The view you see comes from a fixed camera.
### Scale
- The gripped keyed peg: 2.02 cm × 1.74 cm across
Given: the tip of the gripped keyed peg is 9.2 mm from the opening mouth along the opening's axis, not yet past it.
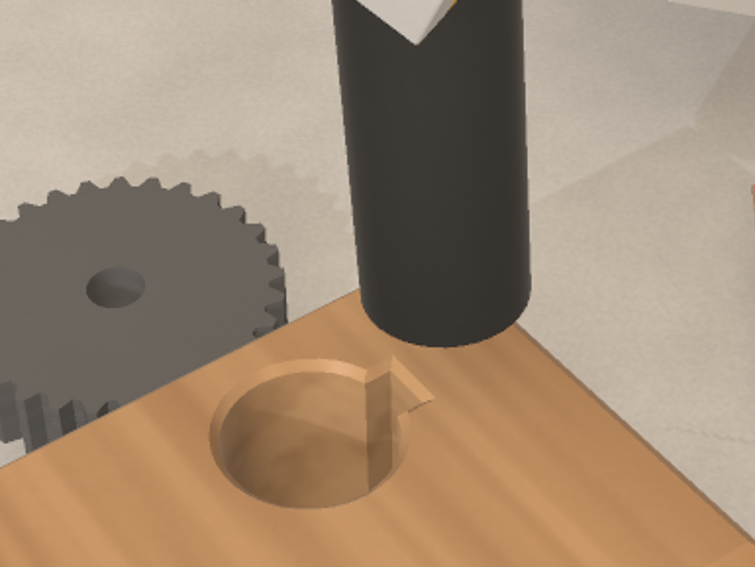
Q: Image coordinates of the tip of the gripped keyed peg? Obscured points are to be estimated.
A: (445, 288)

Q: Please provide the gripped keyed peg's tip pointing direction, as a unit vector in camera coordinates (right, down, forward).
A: [0.10, 0.79, 0.61]

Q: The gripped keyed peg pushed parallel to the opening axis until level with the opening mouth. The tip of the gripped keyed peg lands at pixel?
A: (445, 352)

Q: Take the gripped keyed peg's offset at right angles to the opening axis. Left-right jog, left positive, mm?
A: 14.1 mm

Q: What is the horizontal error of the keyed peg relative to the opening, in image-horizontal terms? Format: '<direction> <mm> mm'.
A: right 14.1 mm

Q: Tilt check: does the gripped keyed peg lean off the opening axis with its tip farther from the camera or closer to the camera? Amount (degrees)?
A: Closer, 2°

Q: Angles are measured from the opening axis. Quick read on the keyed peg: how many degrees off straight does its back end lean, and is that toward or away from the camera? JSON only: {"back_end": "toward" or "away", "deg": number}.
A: {"back_end": "away", "deg": 2}

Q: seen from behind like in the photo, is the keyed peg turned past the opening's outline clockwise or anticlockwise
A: anticlockwise

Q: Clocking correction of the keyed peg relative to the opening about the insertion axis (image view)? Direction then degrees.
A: CW 24 deg

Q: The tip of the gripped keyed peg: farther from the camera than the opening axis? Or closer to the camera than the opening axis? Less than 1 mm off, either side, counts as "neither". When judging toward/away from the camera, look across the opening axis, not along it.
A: Farther

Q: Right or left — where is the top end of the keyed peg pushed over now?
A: It is pushed over to the left.

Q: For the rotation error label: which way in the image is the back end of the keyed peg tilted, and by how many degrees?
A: Left, 3°
